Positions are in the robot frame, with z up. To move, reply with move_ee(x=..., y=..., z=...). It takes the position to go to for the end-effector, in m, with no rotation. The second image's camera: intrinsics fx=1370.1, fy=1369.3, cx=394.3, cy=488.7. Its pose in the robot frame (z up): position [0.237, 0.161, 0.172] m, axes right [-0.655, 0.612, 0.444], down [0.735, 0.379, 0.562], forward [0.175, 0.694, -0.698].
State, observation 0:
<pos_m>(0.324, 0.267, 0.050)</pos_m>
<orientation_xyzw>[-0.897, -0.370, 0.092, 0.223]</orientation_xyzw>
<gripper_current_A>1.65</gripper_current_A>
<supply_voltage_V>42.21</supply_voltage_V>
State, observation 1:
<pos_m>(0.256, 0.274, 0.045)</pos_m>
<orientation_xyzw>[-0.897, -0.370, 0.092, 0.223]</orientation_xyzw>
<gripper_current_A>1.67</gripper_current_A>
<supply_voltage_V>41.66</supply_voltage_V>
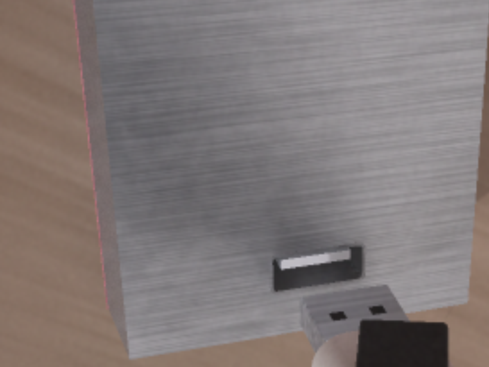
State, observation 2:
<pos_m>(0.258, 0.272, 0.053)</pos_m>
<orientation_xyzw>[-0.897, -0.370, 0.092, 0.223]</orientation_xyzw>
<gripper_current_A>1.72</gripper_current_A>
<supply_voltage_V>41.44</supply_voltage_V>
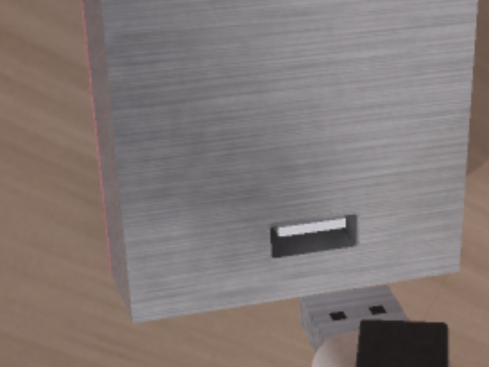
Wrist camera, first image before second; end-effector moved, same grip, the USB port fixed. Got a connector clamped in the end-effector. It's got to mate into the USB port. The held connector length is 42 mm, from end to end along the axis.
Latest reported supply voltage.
41.44 V
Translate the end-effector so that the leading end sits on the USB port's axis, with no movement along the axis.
move_ee(x=0.255, y=0.270, z=0.053)
